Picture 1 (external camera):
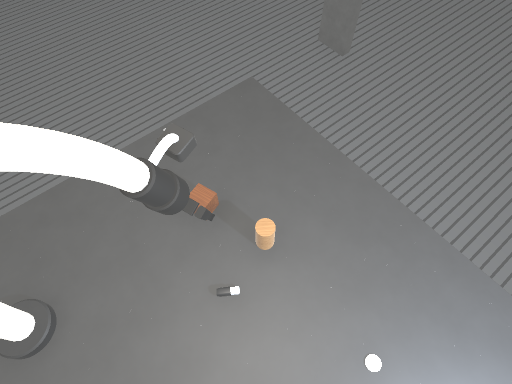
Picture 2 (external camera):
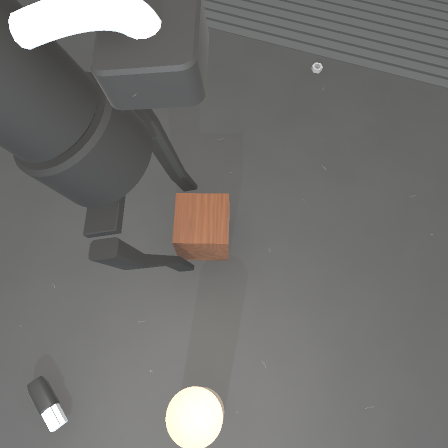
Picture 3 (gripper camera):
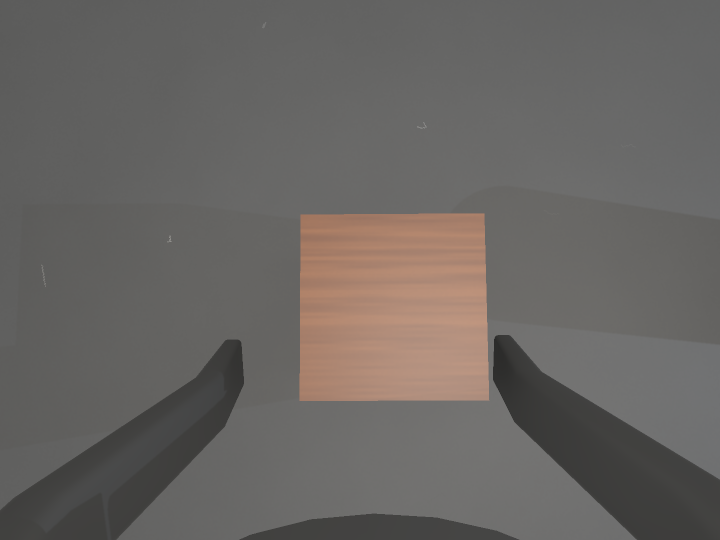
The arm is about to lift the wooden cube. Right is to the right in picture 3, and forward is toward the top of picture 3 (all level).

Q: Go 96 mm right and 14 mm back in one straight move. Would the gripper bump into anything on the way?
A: Yes
